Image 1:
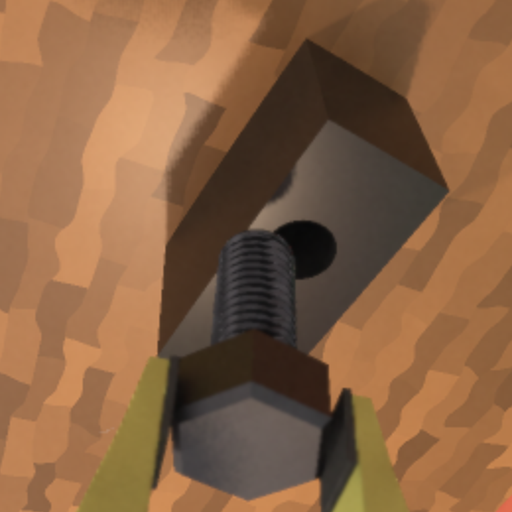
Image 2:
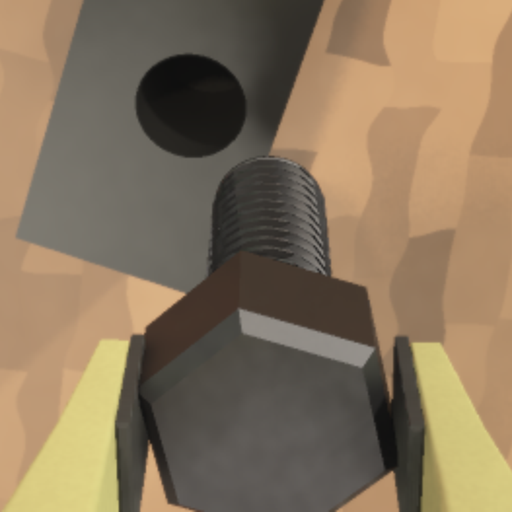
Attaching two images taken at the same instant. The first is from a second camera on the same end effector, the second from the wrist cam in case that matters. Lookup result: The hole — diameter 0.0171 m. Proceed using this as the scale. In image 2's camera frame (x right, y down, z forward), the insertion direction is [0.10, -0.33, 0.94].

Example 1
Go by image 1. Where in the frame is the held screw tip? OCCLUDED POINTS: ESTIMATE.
(257, 258)

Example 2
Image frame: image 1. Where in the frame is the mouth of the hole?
(300, 250)

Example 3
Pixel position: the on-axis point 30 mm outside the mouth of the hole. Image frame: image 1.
(313, 335)

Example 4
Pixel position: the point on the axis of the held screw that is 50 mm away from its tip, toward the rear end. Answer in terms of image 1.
(249, 439)

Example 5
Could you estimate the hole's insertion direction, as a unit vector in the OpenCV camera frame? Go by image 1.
[-0.06, -0.67, 0.74]

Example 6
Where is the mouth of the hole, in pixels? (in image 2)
(190, 106)

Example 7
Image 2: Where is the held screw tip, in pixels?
(268, 204)

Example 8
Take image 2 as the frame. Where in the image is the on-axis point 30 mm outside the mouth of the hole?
(161, 193)

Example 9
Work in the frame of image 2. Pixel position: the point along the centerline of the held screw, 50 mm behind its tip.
(268, 420)

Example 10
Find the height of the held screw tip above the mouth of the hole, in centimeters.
1.71 cm

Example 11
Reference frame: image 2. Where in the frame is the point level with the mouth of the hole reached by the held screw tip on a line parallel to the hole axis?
(276, 154)

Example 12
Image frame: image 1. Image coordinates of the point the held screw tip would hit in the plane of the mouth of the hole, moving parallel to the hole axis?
(253, 214)

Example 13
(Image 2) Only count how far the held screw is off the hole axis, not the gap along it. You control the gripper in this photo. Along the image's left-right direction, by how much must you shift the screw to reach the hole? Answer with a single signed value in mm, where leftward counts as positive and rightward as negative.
+14.4 mm

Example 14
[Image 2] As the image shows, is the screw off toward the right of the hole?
Yes

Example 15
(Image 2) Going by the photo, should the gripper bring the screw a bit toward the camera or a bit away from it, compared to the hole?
A bit toward the camera, 4.4 mm.

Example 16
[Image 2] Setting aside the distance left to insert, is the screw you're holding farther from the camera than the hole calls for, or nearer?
Farther

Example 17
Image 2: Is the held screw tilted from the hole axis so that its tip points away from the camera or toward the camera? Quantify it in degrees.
Away, 1°

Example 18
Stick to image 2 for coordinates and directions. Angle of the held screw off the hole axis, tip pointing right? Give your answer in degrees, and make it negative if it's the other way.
-4

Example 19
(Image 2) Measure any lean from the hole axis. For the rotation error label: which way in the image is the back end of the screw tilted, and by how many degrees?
Right, 4°

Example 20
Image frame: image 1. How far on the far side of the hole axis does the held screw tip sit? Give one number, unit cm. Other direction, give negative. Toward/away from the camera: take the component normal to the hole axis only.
-1.15
